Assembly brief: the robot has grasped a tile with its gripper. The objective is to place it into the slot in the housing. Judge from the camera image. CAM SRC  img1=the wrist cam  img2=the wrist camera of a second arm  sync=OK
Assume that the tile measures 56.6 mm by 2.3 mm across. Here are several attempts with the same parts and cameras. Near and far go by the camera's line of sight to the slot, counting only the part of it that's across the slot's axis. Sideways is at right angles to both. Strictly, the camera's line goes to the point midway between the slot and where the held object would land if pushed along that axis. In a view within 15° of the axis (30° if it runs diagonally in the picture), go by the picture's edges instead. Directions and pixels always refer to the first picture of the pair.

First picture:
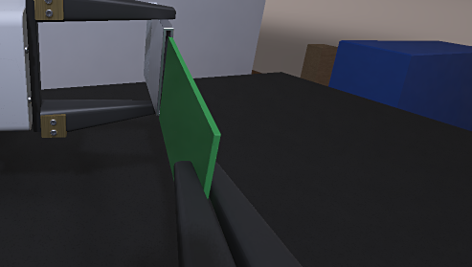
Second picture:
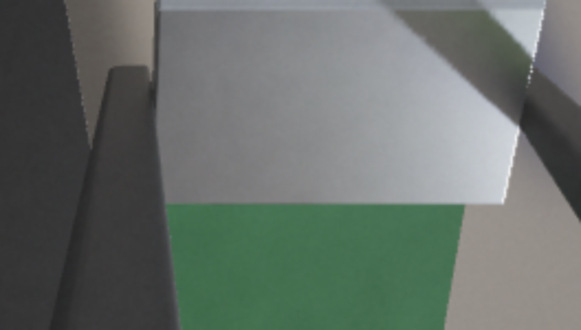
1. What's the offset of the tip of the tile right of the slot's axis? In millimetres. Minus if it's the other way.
-1.2
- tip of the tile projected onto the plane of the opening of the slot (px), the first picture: (164, 78)

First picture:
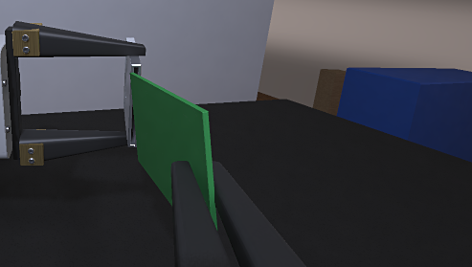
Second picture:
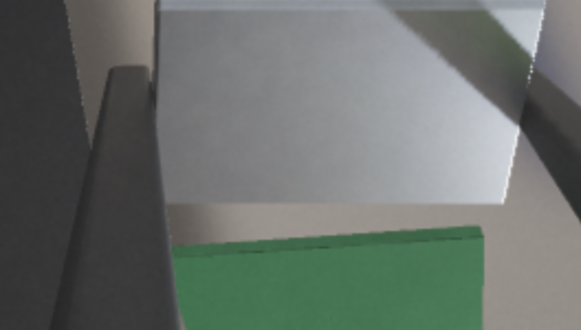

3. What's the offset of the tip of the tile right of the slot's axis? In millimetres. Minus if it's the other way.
-0.1
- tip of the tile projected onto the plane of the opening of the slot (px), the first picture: (134, 107)

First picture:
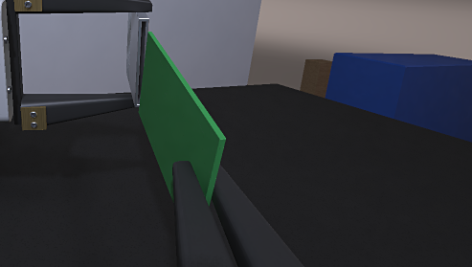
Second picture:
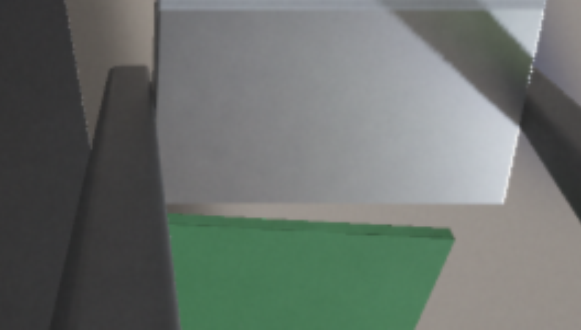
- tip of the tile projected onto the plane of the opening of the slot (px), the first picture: (142, 68)
